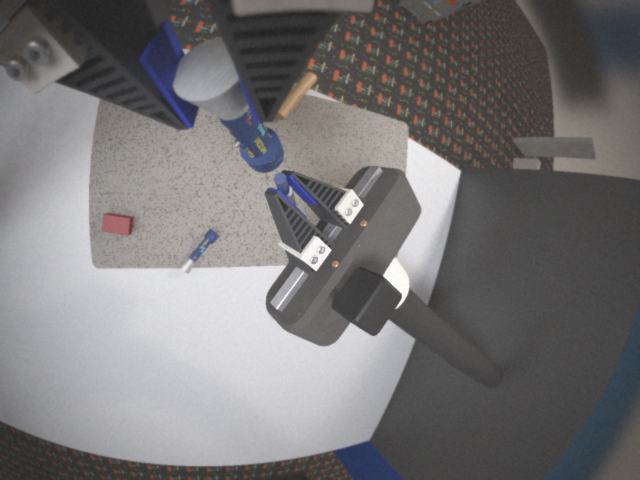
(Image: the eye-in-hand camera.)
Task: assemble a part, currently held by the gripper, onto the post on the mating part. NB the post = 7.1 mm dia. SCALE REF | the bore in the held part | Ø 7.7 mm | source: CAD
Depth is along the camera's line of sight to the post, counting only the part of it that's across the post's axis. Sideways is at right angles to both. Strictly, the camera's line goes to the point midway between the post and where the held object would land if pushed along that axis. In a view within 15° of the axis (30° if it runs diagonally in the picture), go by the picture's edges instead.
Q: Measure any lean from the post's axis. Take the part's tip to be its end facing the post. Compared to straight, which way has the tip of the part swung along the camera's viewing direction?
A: Away from the camera
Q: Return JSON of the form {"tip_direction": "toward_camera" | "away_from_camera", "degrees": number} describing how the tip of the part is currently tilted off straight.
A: {"tip_direction": "away_from_camera", "degrees": 11}
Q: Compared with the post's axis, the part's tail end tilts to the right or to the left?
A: left
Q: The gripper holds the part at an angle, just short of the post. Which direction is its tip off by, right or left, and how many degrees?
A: Right, 4 degrees
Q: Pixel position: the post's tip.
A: (279, 178)
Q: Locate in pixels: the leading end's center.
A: (265, 155)
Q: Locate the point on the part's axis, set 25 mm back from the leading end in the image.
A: (253, 135)
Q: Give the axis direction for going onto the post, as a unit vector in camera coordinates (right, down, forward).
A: [0.00, 0.19, 0.98]
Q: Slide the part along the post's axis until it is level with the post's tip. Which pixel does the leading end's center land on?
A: (274, 178)
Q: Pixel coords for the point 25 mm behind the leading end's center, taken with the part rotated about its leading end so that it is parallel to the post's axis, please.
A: (254, 124)
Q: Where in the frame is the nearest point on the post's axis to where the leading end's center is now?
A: (271, 154)
